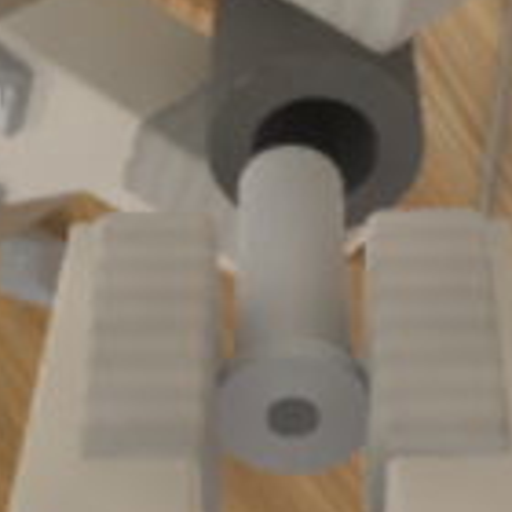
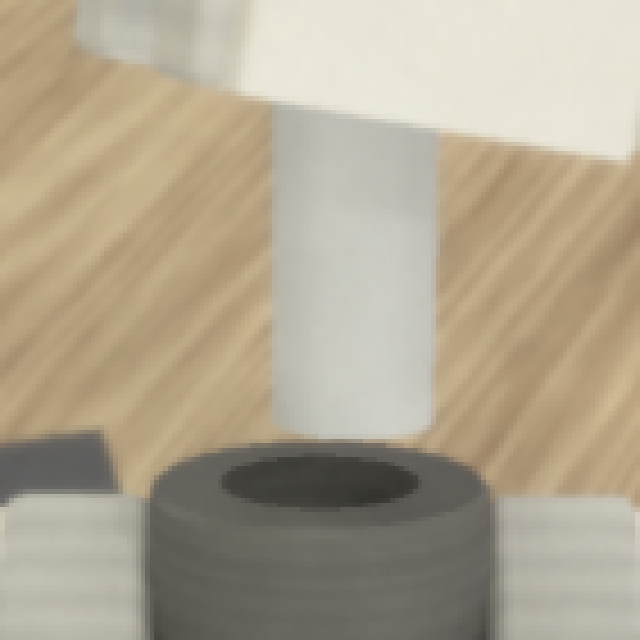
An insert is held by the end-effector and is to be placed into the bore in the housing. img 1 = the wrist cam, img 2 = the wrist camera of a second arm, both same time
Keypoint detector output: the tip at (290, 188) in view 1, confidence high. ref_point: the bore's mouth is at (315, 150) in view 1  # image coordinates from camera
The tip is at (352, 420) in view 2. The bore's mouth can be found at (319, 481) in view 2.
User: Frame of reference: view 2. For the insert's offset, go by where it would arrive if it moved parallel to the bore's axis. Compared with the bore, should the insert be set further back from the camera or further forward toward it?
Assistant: Further back
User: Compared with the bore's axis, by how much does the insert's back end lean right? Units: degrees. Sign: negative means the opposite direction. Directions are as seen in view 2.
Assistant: 0
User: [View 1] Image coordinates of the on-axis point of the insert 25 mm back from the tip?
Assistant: (292, 404)
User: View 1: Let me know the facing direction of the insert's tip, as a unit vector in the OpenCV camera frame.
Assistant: [0.01, -0.62, 0.78]
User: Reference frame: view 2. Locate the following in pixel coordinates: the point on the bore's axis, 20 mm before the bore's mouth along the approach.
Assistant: (321, 90)
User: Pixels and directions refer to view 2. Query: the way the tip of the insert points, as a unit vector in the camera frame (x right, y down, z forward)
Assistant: [0.00, 0.95, 0.31]
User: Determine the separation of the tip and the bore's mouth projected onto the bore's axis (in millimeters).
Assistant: 4 mm
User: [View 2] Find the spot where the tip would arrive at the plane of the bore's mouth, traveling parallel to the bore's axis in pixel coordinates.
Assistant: (352, 489)
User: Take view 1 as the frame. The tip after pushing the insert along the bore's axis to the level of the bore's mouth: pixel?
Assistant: (290, 162)
